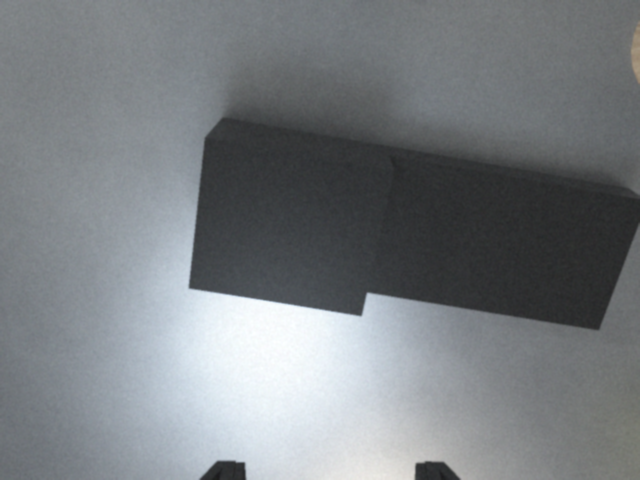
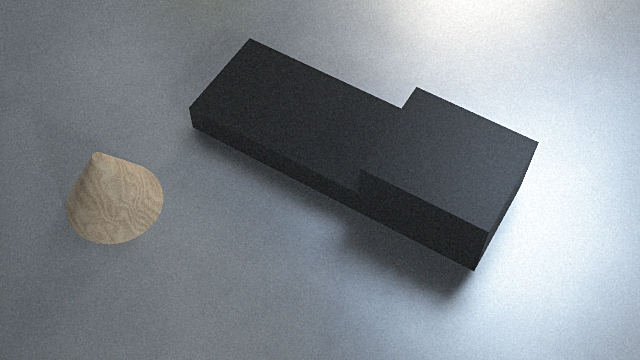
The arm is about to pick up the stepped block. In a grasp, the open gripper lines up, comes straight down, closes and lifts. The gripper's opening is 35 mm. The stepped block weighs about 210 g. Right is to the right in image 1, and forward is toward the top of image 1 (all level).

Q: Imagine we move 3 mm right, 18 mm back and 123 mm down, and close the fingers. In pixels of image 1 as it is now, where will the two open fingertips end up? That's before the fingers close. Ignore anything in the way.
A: [294, 297] and [381, 297]

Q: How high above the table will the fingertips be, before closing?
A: 19 mm

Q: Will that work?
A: No

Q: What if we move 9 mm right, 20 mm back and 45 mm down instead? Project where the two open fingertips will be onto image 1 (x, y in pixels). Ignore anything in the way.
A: [301, 425] and [423, 425]

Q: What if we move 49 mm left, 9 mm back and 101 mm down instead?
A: [146, 300] and [242, 300]

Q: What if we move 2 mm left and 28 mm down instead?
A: [252, 400] and [392, 400]

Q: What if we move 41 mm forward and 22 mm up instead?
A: [218, 369] and [446, 369]

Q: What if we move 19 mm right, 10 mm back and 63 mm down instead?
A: [333, 360] and [447, 360]
